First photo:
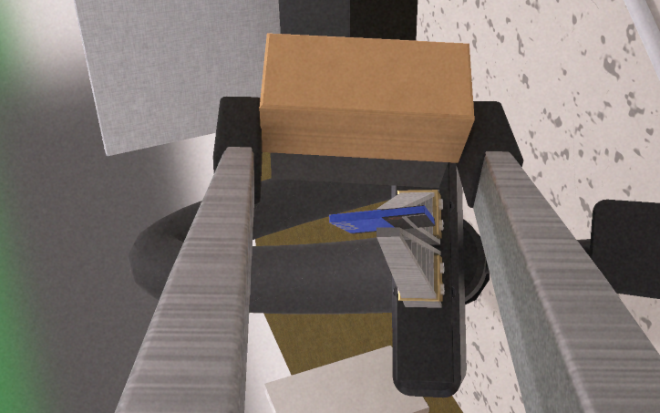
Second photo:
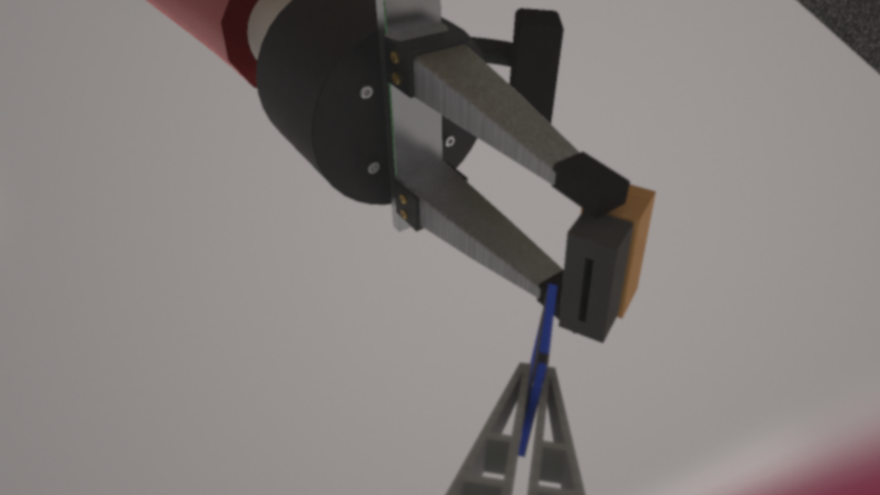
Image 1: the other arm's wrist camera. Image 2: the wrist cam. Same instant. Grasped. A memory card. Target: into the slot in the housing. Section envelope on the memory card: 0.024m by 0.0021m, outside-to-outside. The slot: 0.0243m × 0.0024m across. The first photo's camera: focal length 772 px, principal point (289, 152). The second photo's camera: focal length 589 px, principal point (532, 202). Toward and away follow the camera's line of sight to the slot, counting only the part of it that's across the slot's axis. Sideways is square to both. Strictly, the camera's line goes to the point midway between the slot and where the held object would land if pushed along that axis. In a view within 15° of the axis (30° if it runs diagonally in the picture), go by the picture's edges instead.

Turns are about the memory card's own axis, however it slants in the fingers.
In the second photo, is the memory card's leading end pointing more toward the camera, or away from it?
Away
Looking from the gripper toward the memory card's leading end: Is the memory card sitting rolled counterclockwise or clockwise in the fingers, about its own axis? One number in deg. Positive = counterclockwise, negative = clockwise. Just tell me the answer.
-5
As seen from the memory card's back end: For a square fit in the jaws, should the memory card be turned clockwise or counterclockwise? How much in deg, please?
5° counterclockwise
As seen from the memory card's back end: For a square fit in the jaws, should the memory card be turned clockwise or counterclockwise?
Counterclockwise
